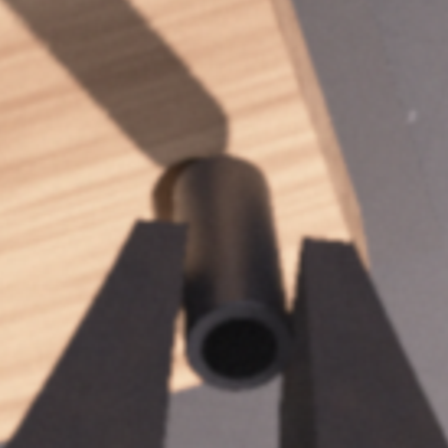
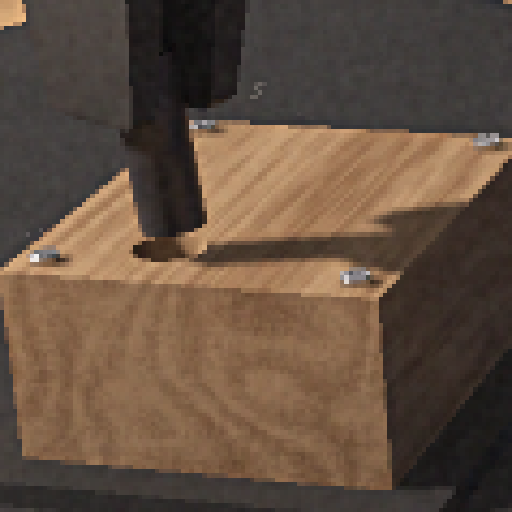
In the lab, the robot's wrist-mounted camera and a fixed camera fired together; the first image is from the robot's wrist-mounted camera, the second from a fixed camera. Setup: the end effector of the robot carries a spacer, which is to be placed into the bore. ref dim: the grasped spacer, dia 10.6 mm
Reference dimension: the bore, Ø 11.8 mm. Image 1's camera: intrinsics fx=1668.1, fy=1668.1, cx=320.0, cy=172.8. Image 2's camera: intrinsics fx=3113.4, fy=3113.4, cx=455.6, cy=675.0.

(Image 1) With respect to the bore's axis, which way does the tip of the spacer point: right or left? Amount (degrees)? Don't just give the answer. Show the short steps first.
Tip at (222, 196)
20 mm back along its center line: (234, 300)
If it were straight, that would be at (224, 289)
The difference has a component of 9.5 px right
At about 10.24 px/mm, that's 9.5 / 10.24 = 0.9 mm
Its back end leans asin(0.9 / 20) = 3° that way, so its tip points left
So: Left, 3°

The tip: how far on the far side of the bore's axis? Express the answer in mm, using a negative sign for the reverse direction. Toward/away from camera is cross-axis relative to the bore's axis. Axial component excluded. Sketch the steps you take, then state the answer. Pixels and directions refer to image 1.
Image 1: tip at (222, 196), bore at (201, 203)
Image 2: tip at (173, 224), bore at (169, 248)
Let g be the gap along the axis, d the offset away from image 1's camera, and s the offset to the right in image 1
s ≈ 2.3 mm
In image 1 it looks -0.8 mm out along the axis: 0.46 g + 0.89 d - 0.01 s = -0.8
In image 2 it looks 3.5 mm out along the axis: 0.94 g + 0.23 d - 0.25 s = 3.5
Solving: g = 5.2 mm, d = -3.6 mm
So: -3.6

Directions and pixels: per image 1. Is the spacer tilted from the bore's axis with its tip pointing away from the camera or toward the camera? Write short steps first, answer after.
If it were straight, the spacer would be seen about 27° from end-on
It's seen about 31° from end-on
Its back end leans 31 - 27 = 4° away from the camera, so its tip points toward the camera
So: Toward

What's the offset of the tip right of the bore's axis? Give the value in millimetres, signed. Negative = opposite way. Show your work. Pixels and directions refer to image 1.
Tip at (222, 196), bore at (201, 203)
Gap along the axis ≈ 5.2 mm
Pushed straight in, it lands at (222, 175)
Its miss has a component of 20.7 px right
Scale that way ≈ 8.98 px/mm
Offset = 20.7 / 8.98 = 2.3 mm
So: 2.3
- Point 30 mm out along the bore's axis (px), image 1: (201, 347)
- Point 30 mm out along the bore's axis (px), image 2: (149, 60)
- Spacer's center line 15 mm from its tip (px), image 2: (155, 131)
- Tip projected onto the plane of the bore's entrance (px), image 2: (176, 256)
